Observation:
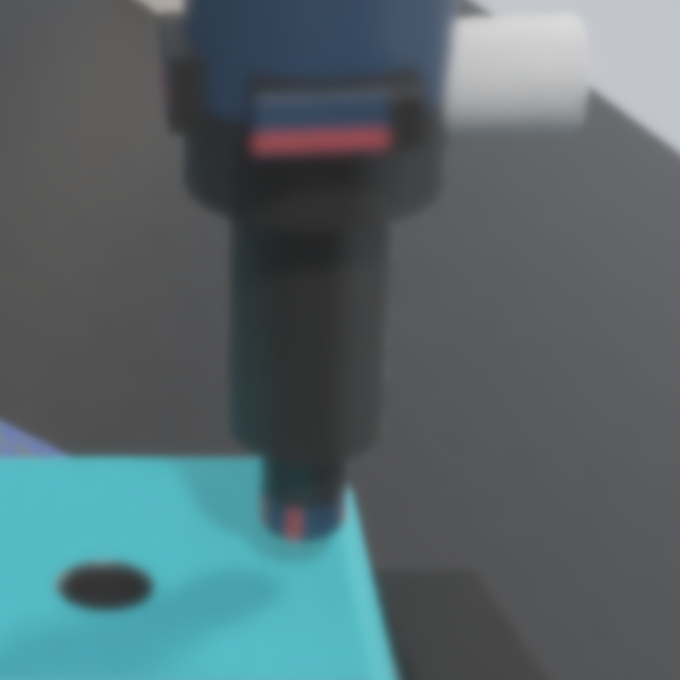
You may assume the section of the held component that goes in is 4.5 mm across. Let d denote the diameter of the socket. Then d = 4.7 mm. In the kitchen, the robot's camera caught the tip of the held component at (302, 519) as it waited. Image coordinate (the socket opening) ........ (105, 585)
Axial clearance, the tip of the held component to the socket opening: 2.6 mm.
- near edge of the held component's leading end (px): (303, 543)
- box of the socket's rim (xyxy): [59, 562, 150, 609]
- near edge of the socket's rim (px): (102, 609)
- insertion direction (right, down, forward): [0.00, 0.87, 0.49]
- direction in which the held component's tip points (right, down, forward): [0.03, 0.85, 0.53]
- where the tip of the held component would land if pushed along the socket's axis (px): (299, 562)
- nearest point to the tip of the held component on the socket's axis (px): (105, 542)

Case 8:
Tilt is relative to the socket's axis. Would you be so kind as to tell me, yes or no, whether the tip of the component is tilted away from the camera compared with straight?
Yes

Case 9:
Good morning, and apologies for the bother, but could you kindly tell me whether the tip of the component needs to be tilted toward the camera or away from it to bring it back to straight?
Toward

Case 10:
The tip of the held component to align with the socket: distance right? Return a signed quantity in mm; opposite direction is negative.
-10.0

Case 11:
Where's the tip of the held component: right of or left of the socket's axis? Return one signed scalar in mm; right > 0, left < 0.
10.0

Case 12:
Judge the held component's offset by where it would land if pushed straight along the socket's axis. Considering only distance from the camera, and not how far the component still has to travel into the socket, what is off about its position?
It is too far from the camera

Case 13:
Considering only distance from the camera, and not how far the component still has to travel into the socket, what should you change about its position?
Move it closer to the camera

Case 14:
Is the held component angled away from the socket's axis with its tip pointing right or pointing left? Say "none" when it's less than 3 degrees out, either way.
none

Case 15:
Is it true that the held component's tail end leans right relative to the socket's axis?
no
